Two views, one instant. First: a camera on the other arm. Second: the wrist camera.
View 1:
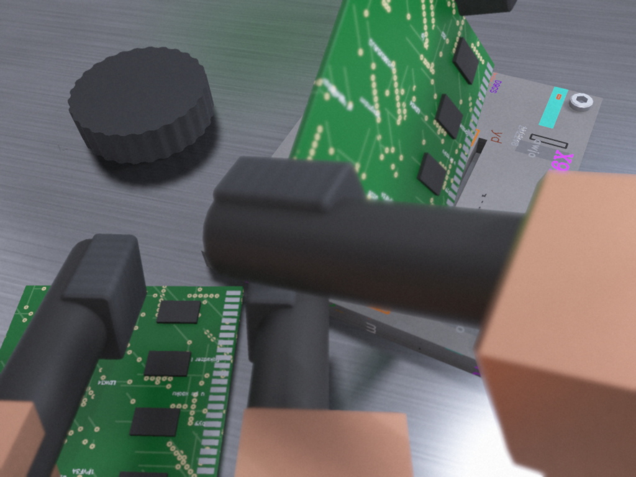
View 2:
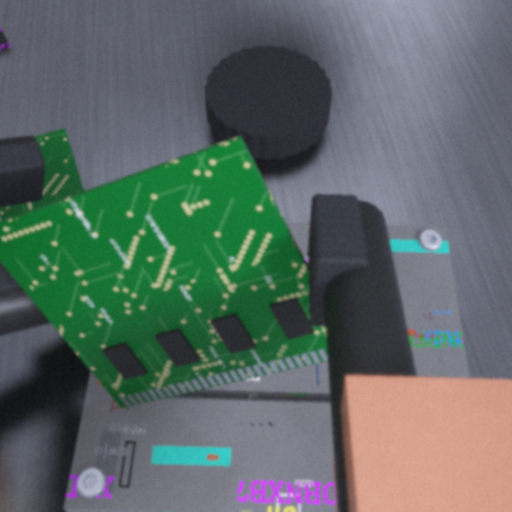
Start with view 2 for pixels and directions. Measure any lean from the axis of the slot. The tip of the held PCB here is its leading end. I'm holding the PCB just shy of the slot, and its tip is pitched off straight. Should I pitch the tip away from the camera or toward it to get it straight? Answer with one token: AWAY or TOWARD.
AWAY
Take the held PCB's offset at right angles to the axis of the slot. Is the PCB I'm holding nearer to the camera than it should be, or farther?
It's nearer than it should be.
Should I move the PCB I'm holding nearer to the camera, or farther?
I should move it farther.
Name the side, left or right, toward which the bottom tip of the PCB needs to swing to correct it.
left
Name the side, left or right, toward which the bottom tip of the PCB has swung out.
right
